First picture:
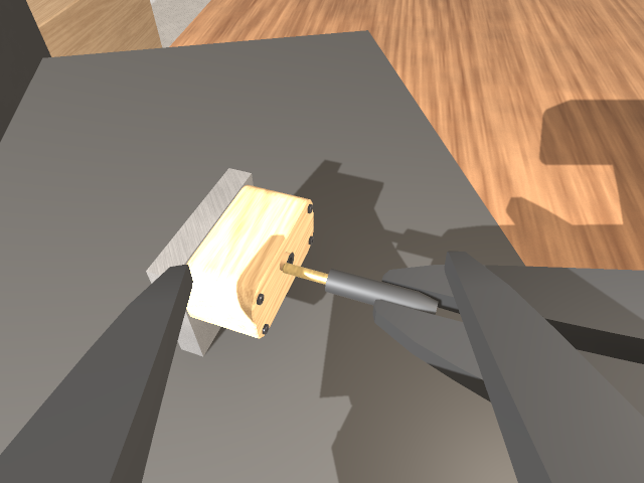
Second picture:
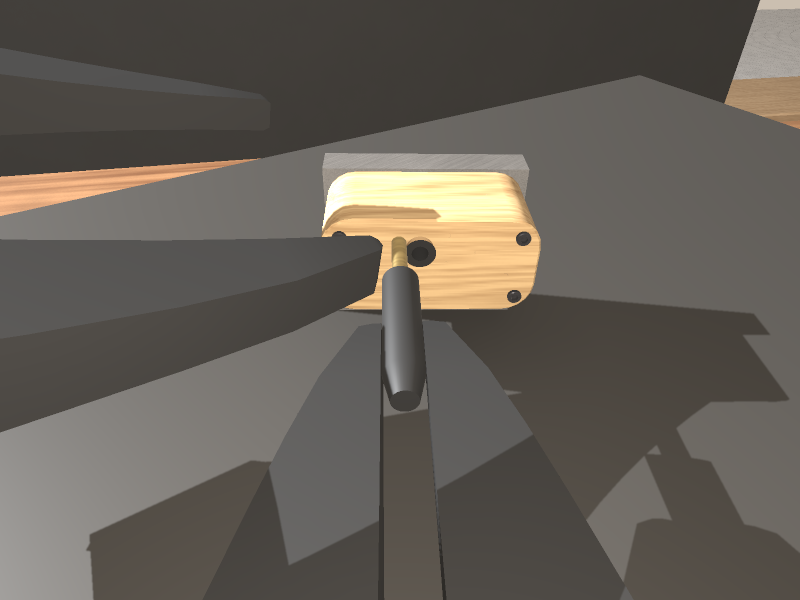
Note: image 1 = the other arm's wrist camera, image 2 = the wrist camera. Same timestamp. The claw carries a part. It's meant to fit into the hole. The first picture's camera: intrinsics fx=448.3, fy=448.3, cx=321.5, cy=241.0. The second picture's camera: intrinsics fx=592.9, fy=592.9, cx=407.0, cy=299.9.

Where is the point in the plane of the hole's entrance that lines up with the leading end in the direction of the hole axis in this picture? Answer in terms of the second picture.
(398, 241)
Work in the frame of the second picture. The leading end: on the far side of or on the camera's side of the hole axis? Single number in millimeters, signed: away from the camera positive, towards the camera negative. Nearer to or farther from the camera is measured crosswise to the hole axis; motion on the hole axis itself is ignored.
-4.3
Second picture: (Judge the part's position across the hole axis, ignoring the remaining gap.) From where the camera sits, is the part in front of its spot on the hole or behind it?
in front
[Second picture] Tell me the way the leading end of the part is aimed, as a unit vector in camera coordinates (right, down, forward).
[-0.03, -0.61, 0.79]
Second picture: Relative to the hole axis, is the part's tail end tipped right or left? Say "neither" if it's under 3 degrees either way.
neither
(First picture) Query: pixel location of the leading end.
(283, 267)
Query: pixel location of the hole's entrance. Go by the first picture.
(289, 262)
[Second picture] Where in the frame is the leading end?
(398, 241)
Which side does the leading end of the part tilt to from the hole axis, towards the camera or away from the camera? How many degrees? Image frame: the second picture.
0 degrees
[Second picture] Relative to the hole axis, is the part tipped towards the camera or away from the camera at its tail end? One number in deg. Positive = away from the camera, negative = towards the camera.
0
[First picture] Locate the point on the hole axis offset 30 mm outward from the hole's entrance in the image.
(364, 283)
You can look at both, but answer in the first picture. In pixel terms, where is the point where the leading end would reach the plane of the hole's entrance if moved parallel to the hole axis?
(283, 267)
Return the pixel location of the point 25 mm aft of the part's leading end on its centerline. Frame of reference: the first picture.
(347, 285)
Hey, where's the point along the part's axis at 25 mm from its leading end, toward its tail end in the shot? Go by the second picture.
(401, 298)
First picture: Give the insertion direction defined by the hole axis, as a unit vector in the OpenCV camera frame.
[-0.94, -0.24, 0.23]
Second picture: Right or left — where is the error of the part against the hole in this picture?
Left
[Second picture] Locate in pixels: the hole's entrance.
(420, 253)
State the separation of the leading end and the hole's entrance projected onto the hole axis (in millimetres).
0.1
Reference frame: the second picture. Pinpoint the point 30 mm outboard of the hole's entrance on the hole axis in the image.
(426, 324)
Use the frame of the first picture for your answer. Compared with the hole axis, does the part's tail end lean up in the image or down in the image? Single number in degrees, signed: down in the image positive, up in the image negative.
0
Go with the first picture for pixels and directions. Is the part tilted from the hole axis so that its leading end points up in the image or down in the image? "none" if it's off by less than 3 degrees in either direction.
none
